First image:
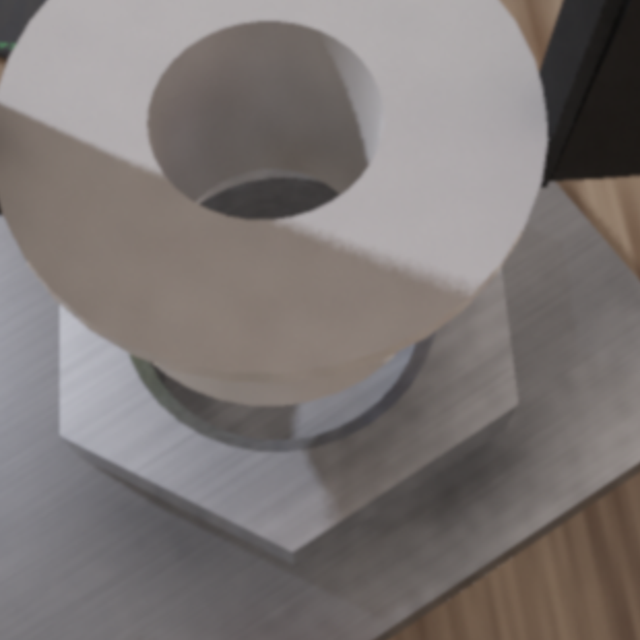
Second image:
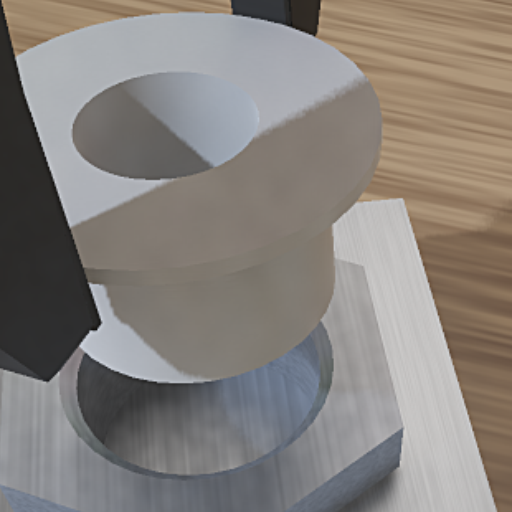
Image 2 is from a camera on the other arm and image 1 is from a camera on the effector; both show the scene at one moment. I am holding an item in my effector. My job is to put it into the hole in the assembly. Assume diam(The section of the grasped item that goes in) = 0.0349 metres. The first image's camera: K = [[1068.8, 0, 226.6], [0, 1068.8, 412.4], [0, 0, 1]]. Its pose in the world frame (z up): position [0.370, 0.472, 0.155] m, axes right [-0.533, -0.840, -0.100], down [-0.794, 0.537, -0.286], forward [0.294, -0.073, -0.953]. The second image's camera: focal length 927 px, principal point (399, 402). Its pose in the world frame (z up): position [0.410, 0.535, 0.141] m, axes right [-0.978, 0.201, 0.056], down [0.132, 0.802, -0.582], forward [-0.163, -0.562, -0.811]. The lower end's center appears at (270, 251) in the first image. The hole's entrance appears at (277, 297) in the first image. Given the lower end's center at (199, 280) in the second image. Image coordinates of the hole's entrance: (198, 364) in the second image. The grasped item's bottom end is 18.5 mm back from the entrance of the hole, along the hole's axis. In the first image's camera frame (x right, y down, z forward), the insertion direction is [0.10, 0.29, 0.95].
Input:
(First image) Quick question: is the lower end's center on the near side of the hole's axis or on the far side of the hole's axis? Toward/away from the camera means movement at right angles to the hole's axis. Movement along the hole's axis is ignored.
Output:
near side
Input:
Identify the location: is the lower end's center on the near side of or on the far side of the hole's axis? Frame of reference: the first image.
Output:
near side
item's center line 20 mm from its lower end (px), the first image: (265, 139)
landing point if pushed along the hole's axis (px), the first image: (279, 316)
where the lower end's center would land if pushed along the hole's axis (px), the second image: (214, 368)
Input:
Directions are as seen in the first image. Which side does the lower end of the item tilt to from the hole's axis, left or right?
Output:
left
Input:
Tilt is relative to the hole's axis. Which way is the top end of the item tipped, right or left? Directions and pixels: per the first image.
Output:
It's tipped right.
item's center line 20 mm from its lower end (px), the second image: (171, 148)
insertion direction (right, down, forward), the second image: [-0.06, 0.58, 0.81]
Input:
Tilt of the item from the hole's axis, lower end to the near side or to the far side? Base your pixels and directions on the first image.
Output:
near side
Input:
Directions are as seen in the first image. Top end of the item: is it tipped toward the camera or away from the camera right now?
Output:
away
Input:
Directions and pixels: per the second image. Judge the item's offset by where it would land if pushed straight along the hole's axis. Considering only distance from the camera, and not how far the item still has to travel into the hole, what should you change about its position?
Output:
Move it farther from the camera
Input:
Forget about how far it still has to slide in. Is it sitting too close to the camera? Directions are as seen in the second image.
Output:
Yes
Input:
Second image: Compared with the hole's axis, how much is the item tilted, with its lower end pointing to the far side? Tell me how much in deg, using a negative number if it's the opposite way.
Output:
-4
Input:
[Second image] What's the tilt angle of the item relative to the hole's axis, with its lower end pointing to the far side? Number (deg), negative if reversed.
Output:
-4
